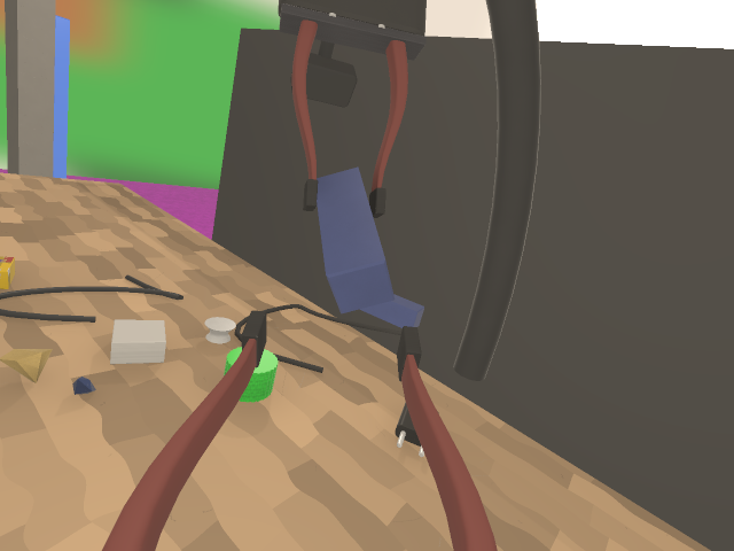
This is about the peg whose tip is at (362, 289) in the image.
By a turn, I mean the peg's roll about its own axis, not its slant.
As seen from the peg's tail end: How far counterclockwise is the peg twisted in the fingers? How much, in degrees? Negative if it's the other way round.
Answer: -25
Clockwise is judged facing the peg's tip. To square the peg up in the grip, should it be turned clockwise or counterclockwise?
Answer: clockwise
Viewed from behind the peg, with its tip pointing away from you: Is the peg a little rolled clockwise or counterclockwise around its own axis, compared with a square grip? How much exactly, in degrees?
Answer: clockwise, 25°
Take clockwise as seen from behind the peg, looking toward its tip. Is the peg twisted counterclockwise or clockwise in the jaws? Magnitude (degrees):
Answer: clockwise, 25°
